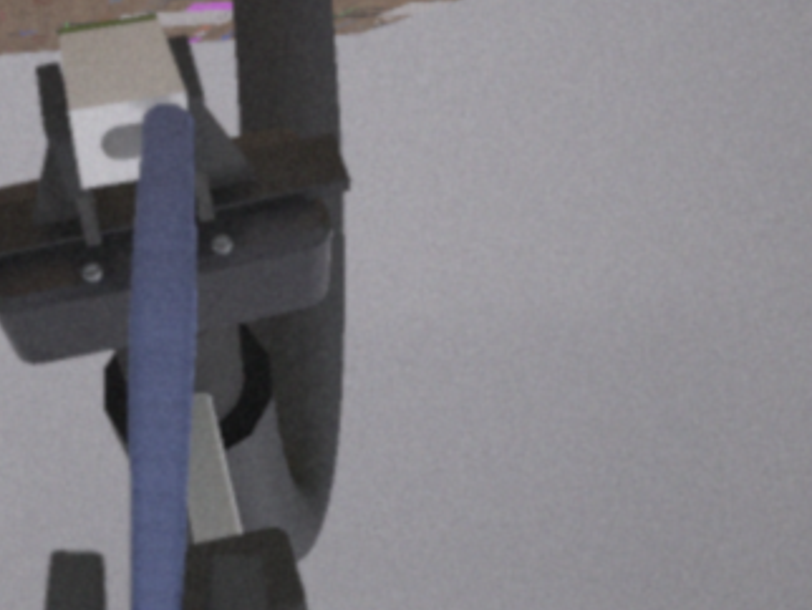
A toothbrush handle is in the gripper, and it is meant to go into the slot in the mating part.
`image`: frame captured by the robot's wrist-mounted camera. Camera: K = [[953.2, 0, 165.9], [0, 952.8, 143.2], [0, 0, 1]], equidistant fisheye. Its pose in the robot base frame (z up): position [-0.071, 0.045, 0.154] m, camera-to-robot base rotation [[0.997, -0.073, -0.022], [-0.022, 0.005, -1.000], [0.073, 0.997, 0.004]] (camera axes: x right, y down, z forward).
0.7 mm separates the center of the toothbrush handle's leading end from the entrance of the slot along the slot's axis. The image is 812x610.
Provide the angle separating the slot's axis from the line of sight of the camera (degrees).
32
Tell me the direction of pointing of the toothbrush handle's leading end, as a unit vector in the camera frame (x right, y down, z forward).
[0.01, -0.52, 0.86]
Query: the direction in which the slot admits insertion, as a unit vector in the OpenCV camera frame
[-0.16, -0.52, 0.84]
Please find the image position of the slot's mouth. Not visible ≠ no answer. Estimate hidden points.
(132, 141)
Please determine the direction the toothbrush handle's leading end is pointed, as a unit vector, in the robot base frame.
[0.03, -0.86, -0.51]
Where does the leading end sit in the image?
(167, 110)
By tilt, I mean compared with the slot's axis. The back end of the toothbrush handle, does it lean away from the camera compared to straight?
No
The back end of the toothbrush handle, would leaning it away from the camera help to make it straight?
Yes
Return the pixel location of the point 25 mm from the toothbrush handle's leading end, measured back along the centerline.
(166, 178)
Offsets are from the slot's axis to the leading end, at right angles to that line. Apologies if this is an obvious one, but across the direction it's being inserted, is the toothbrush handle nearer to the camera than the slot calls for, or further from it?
nearer
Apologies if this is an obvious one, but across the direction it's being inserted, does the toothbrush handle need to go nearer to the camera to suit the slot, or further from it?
further
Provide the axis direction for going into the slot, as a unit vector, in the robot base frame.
[-0.14, -0.84, -0.53]
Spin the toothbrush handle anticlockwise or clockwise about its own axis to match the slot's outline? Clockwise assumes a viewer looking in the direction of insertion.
Anticlockwise
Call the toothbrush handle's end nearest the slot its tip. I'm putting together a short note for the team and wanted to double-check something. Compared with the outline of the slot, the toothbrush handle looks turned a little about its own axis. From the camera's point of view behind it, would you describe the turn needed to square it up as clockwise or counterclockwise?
Counterclockwise
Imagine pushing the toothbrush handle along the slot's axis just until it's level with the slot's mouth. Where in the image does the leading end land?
(167, 108)
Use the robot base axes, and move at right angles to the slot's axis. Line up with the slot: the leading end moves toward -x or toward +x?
-x
